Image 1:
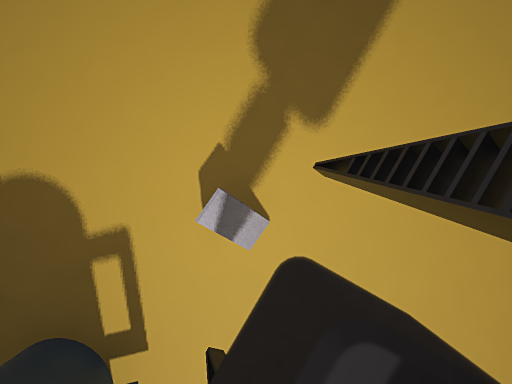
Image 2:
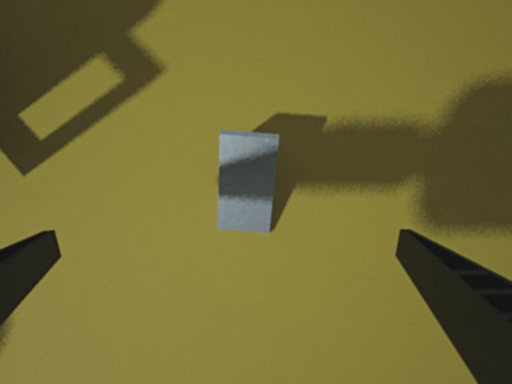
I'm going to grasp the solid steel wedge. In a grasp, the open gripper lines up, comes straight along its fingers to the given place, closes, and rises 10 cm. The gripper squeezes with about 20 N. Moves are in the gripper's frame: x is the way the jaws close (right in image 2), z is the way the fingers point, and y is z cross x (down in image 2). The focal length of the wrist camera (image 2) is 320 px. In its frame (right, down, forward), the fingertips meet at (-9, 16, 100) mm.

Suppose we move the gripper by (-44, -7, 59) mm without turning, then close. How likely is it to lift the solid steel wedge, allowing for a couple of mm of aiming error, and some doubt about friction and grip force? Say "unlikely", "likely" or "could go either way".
unlikely

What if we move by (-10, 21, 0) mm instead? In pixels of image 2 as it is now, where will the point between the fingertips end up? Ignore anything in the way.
(201, 297)

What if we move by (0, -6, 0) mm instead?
(227, 225)
